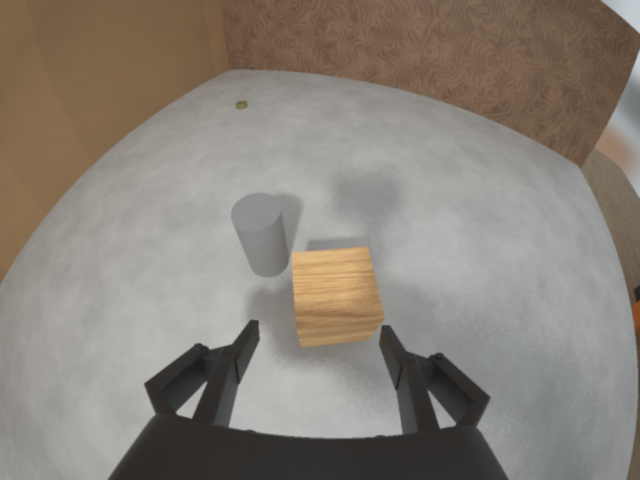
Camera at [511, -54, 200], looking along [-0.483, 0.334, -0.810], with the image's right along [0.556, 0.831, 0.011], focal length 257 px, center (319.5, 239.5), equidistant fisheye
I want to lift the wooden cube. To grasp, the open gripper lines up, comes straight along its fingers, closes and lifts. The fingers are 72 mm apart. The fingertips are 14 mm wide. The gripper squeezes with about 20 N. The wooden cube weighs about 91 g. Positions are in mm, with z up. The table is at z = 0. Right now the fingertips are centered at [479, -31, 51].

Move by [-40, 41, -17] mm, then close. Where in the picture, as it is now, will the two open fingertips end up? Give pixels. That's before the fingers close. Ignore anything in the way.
[286, 265] and [382, 268]

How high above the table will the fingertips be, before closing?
34 mm

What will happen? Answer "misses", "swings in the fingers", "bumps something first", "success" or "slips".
success

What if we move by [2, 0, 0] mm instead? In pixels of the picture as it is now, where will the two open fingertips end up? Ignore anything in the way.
[260, 333] and [382, 337]

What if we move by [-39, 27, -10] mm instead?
[269, 270] and [371, 274]

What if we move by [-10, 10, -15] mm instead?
[269, 317] and [377, 321]
